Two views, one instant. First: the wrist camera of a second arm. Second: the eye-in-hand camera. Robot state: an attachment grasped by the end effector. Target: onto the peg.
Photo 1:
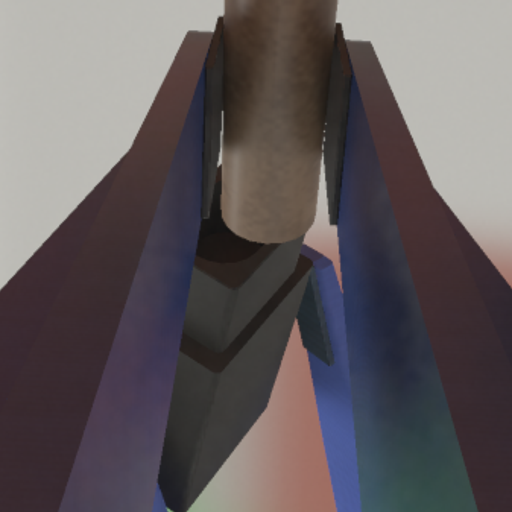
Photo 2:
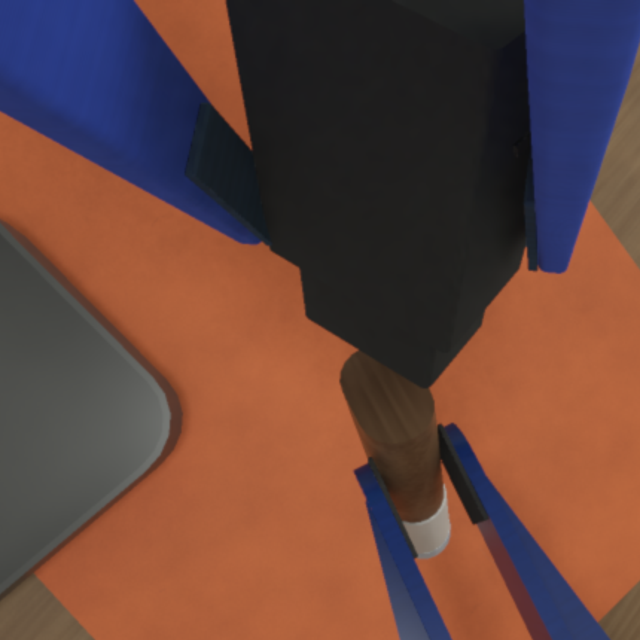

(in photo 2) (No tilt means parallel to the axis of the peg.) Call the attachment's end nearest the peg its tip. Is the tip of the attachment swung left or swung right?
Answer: It's swung left.
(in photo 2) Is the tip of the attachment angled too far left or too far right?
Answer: Too far left
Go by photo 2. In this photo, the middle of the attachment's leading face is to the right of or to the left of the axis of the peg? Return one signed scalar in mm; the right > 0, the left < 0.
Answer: 5.1
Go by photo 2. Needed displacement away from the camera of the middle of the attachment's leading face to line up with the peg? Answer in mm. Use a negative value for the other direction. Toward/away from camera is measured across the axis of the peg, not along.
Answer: -9.1
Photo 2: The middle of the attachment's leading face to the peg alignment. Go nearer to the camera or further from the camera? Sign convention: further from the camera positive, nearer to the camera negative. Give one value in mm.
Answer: -9.1
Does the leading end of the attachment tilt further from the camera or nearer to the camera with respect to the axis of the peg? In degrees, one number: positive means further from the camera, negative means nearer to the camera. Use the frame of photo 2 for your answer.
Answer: -2.9
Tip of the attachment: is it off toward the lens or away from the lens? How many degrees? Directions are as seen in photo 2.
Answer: Toward the lens, 2.9°
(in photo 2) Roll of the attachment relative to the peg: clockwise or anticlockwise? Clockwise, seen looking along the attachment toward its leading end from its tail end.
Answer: Anticlockwise
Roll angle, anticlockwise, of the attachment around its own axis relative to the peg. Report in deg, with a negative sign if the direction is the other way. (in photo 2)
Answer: 28.5
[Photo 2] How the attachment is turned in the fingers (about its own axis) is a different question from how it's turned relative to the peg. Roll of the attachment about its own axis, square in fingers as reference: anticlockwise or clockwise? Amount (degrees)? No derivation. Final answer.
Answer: Clockwise, 22.9°
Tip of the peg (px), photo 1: (270, 193)
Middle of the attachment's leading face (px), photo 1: (232, 218)
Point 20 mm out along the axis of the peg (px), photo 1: (265, 270)
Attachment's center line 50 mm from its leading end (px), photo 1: (197, 369)
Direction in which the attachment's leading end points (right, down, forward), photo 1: [0.20, -0.75, -0.63]
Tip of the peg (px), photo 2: (386, 391)
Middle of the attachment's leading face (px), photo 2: (395, 319)
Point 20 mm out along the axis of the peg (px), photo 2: (375, 344)
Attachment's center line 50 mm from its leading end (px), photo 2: (406, 114)
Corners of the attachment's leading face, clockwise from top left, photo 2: (302, 316), (368, 255), (484, 322), (427, 392)
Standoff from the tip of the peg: 13.7 mm
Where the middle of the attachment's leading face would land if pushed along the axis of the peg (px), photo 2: (401, 352)
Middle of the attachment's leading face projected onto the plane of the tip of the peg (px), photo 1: (233, 165)
